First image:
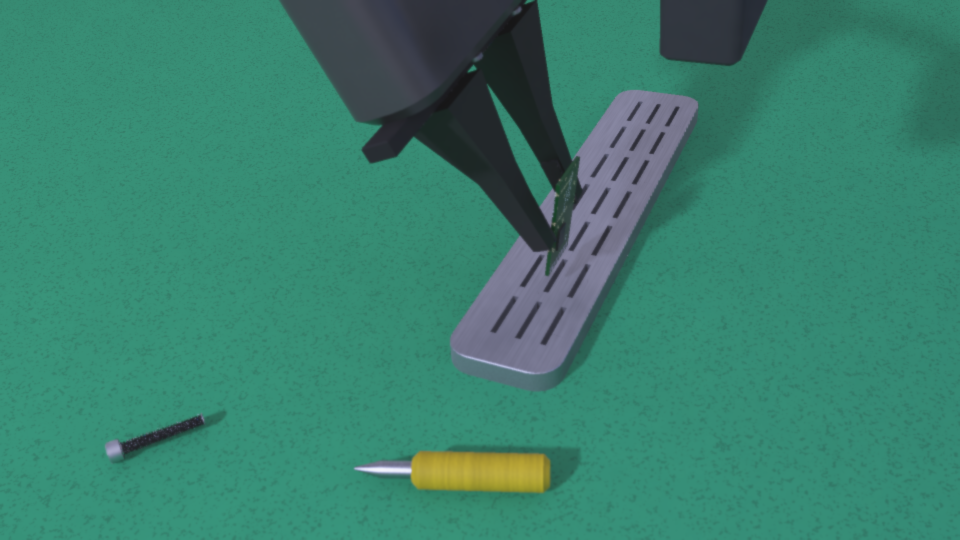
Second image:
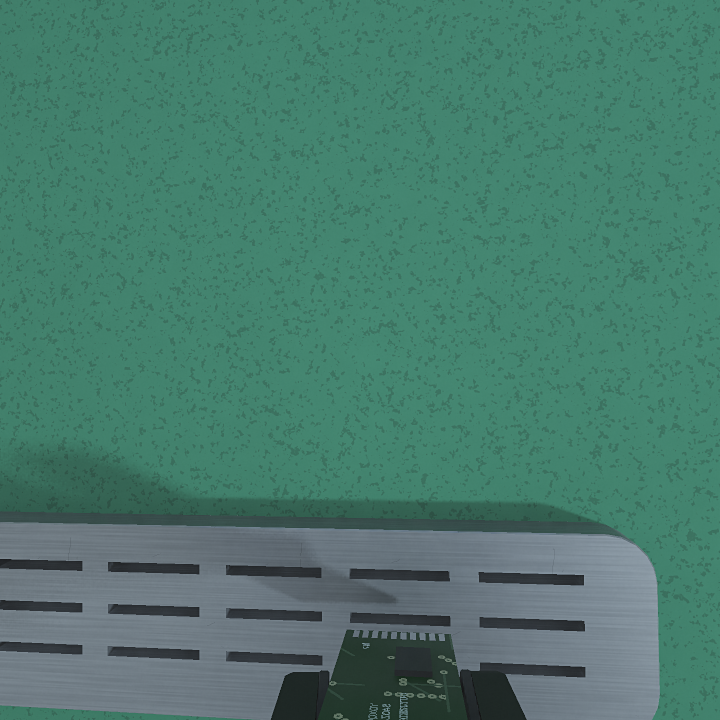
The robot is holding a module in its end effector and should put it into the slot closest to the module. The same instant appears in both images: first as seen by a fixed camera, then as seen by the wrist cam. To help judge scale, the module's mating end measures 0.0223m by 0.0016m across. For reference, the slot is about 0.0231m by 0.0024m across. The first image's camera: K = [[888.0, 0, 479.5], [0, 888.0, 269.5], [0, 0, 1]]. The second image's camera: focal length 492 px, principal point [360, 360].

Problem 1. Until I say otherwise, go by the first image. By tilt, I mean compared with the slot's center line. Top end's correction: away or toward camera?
away

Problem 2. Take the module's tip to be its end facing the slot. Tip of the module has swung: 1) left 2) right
1

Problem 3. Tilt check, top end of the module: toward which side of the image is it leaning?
Right

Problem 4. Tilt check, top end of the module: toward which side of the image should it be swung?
Left
